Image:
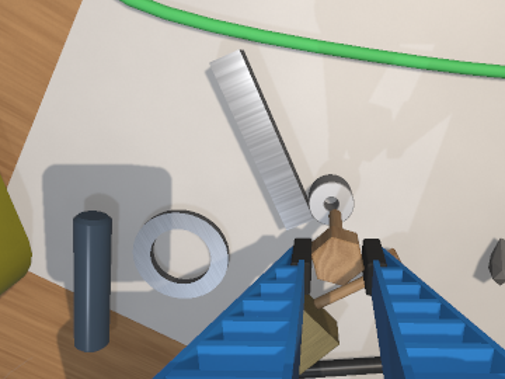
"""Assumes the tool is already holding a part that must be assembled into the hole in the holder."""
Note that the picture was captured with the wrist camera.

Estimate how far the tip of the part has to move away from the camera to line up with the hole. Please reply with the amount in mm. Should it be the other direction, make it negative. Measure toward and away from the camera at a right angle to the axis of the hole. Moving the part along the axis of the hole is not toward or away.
-4

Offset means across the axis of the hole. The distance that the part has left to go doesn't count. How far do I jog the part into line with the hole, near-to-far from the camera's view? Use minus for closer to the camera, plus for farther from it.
-4 mm

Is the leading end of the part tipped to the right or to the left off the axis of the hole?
Right
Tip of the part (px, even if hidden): (334, 214)
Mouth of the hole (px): (331, 204)
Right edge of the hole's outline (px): (338, 203)
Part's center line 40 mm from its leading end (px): (337, 257)
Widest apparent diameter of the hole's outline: 14 px
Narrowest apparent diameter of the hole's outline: 14 px
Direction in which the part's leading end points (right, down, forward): [0.00, -0.38, 0.92]
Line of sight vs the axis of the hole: 18°
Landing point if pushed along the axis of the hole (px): (334, 213)
